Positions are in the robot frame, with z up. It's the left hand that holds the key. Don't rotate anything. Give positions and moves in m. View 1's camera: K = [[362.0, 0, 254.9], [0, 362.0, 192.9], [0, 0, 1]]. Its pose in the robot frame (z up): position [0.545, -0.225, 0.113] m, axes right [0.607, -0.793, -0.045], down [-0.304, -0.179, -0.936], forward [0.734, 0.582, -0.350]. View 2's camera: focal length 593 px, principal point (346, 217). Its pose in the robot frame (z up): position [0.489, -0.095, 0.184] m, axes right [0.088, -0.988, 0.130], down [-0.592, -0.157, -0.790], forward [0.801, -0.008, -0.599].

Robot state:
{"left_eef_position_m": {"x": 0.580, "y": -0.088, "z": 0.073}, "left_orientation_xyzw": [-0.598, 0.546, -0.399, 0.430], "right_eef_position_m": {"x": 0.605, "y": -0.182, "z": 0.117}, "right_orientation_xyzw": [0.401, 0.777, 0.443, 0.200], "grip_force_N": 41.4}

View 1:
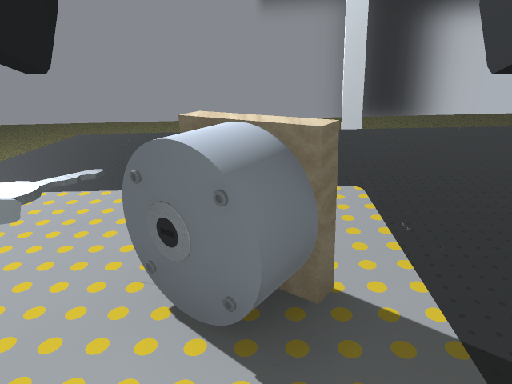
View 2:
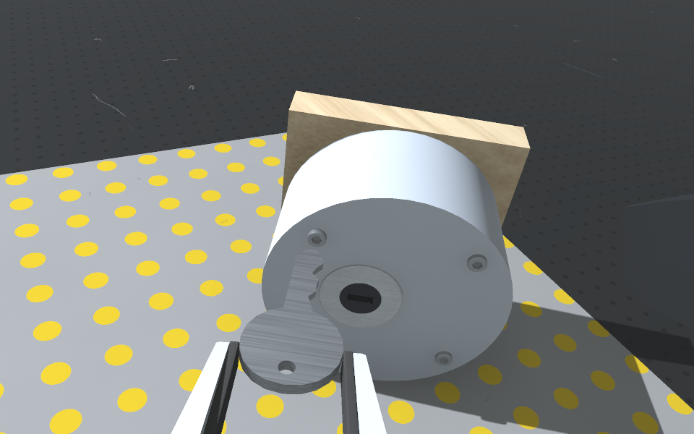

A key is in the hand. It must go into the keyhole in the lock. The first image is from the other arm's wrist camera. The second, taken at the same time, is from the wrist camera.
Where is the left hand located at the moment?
{"x": 0.580, "y": -0.088, "z": 0.073}
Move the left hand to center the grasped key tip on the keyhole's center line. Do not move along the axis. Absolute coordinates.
{"x": 0.580, "y": -0.105, "z": 0.044}
